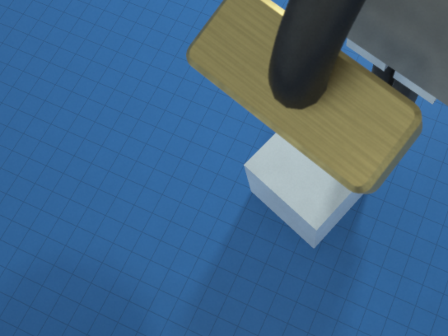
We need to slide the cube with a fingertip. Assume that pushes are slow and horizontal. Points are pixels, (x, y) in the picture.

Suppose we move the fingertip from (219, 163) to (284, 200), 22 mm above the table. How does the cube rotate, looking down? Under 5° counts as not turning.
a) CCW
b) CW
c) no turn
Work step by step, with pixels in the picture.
In the picture, it goes mostly right.
The center of mass is at (311, 176).
The push's line passes below the center of mass.
Pushing right, below the center of mass, turns it counterclockwise.
Answer: a
